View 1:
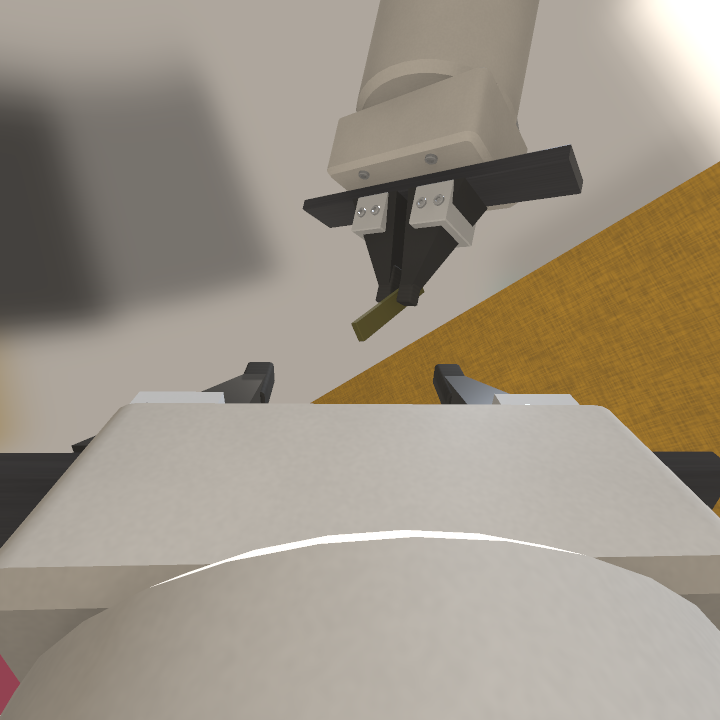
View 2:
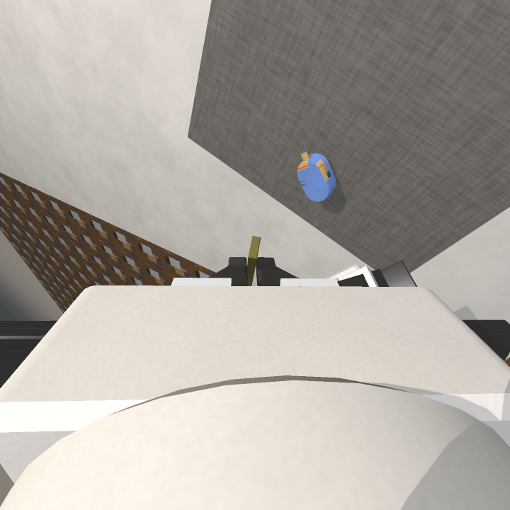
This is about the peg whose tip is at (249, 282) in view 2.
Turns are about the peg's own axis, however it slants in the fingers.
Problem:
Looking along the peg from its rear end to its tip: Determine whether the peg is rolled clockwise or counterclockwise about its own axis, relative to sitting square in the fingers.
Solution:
clockwise
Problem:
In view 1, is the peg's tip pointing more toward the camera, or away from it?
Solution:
toward
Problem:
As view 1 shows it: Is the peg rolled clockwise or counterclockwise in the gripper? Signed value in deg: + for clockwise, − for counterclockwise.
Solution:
-10.6
